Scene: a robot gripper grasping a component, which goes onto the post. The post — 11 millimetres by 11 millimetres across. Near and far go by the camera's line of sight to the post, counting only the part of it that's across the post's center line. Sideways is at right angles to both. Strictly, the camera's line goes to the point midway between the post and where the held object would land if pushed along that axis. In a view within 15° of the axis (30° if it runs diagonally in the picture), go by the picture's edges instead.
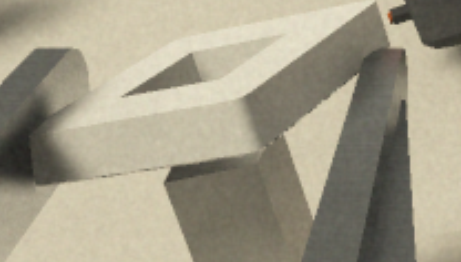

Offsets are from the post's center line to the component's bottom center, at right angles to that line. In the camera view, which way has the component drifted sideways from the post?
To the right
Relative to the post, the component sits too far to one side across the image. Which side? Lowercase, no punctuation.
right
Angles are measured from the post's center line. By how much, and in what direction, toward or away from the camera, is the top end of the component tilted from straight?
10.9° away from the camera
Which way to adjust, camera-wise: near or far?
Far.
